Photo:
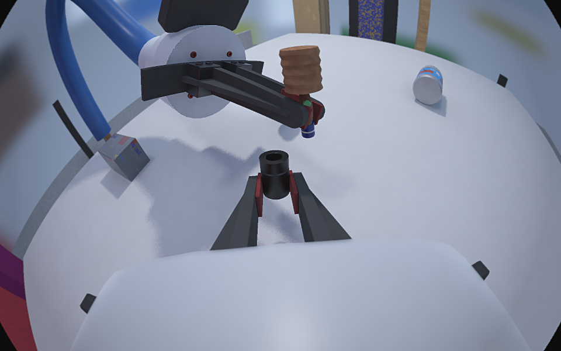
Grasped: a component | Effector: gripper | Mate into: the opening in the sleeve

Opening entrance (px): (273, 156)
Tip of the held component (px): (308, 134)
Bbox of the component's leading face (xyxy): [301, 131, 314, 138]
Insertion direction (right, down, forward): [0.05, 0.83, 0.55]
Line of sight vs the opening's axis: 62.2°
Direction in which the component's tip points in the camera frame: [0.15, 0.73, 0.67]
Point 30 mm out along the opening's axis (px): (269, 100)
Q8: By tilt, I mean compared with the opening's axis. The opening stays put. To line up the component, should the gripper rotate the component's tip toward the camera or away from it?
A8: Rotate the tip 9.1° toward the camera.
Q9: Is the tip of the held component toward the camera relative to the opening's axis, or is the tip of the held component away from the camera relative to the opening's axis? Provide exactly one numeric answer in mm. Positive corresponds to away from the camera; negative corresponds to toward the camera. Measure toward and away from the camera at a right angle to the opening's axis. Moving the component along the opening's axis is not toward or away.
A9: 14
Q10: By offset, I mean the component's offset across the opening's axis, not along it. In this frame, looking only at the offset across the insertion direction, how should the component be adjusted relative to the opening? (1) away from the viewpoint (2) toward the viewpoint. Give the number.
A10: 2
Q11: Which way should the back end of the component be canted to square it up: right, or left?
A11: It should be canted right.
